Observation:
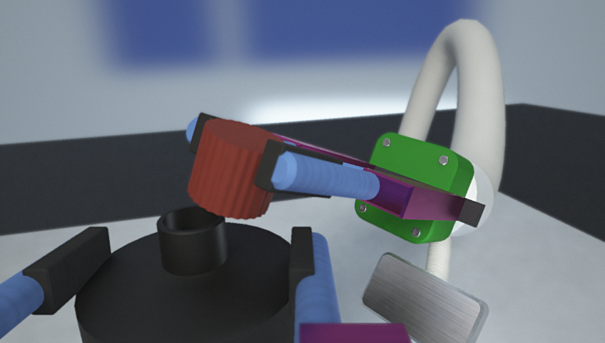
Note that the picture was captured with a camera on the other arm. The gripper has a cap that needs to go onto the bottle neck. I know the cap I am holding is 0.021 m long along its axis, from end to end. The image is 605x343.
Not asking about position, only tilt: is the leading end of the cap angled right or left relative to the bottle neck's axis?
Left
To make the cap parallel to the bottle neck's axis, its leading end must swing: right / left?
Right
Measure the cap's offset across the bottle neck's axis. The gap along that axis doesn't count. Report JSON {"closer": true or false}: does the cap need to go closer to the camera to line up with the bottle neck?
{"closer": true}
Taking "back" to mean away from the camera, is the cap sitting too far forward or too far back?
too far back
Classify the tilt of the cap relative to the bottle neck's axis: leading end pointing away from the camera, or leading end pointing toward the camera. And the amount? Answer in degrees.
Away, 8°
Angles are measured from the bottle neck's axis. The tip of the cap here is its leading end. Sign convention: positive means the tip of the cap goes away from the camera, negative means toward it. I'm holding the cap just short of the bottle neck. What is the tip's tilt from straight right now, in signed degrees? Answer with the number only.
8
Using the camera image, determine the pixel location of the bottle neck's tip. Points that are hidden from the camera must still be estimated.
(191, 217)
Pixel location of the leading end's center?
(229, 196)
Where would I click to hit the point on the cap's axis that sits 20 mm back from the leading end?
(247, 137)
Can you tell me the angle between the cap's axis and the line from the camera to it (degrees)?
63°
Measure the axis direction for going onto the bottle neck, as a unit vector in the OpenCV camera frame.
[0.00, 0.95, 0.32]
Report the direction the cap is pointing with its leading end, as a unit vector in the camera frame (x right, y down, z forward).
[-0.34, 0.88, 0.34]
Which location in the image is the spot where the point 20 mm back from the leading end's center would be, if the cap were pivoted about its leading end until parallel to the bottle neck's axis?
(224, 133)
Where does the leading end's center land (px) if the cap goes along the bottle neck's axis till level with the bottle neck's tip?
(229, 209)
